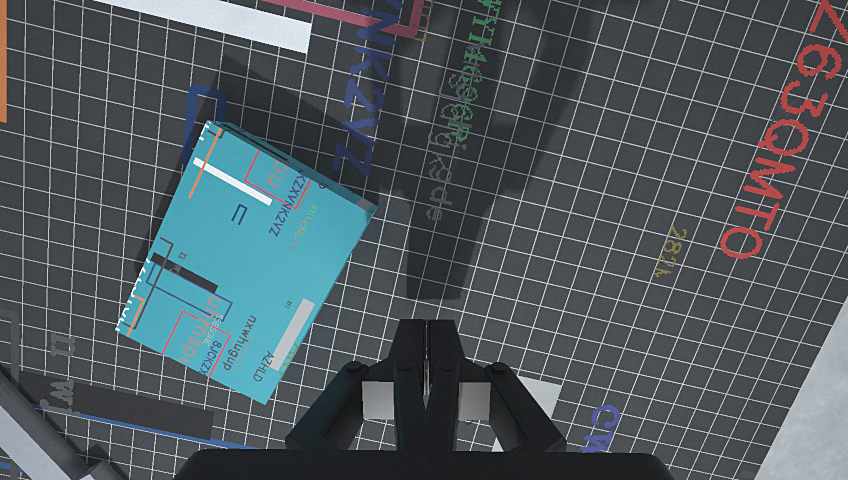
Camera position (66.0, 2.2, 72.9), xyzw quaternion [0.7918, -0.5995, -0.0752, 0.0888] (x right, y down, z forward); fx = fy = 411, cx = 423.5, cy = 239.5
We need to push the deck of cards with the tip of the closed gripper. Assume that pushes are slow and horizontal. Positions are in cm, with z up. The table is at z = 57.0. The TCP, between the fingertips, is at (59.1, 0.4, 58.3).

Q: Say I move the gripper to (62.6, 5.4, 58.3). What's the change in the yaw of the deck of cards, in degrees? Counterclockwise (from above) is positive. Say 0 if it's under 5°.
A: 28

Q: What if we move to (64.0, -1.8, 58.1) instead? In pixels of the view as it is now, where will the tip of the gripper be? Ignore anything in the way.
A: (519, 228)
